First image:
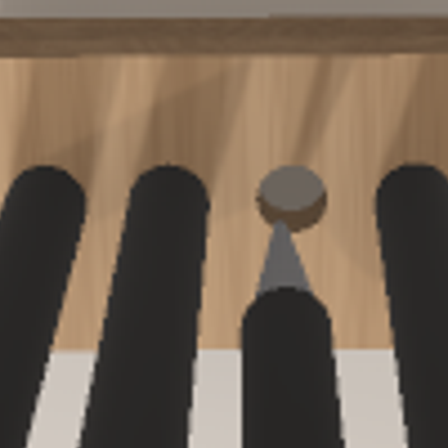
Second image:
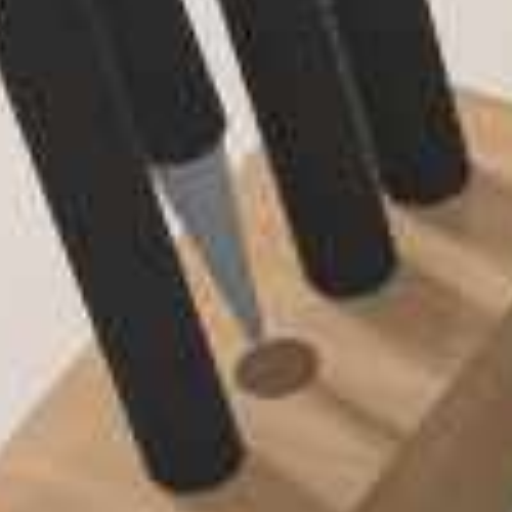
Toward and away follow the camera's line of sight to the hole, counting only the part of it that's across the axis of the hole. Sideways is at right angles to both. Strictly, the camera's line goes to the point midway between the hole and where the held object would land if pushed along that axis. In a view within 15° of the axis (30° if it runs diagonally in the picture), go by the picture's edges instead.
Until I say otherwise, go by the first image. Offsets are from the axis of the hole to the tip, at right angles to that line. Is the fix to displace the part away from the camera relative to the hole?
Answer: No
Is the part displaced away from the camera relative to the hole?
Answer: Yes
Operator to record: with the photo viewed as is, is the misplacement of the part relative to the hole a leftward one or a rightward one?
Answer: Leftward
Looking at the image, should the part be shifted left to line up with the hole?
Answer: No
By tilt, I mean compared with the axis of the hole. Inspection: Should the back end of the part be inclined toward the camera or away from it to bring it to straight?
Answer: The back end should be inclined 1.9° toward the camera.
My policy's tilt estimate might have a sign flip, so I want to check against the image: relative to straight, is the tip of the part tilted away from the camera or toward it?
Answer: The tip is tilted toward the camera.
